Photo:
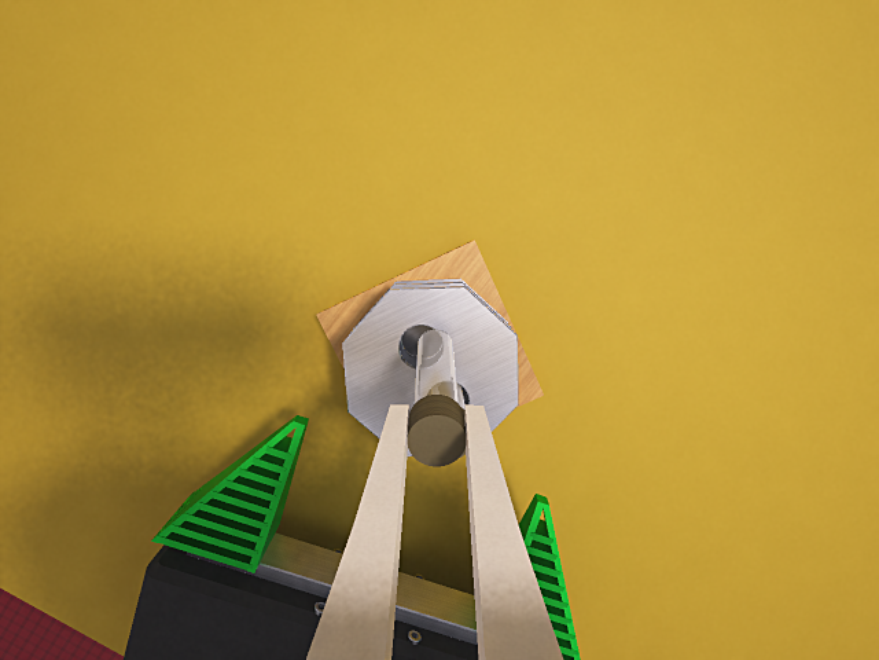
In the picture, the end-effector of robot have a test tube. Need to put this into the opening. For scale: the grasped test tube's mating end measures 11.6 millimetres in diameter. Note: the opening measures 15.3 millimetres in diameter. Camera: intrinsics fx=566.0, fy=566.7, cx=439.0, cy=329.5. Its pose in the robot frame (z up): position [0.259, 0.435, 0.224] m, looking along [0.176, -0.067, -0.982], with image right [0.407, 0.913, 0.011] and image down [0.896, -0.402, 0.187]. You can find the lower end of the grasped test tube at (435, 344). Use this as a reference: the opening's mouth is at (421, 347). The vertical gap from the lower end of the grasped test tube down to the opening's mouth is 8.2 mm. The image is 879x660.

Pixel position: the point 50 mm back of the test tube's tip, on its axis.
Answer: (436, 421)
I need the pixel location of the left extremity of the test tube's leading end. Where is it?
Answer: (419, 344)
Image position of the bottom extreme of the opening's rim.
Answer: (421, 368)
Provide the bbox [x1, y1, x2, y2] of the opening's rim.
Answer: [399, 325, 443, 368]
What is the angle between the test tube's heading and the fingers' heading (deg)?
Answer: 5°
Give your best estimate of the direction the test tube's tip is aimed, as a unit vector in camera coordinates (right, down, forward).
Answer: [-0.01, -0.36, 0.93]
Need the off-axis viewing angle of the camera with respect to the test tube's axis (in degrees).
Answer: 22°
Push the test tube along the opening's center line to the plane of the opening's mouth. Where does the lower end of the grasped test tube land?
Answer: (435, 339)
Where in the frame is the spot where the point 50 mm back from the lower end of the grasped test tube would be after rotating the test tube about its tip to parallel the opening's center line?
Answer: (436, 388)
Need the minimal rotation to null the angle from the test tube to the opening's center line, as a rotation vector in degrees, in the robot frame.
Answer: [-4, -9, 0]
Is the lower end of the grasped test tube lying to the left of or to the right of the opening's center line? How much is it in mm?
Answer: Right, 4.9 mm
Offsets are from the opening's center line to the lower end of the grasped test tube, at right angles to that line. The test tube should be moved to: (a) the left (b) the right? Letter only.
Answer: a
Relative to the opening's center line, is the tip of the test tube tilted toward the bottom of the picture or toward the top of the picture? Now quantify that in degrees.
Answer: Up, 10°
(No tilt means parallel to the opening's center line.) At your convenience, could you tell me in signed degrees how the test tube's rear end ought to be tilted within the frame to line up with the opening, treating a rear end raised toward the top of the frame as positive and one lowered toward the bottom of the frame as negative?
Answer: +10°
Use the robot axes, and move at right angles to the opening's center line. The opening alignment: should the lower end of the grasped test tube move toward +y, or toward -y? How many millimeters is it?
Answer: -y, 5.5 mm
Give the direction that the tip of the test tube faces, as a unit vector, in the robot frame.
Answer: [-0.16, 0.07, -0.98]
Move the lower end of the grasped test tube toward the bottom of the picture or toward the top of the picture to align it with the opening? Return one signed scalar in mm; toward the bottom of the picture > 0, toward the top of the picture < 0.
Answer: +2.7
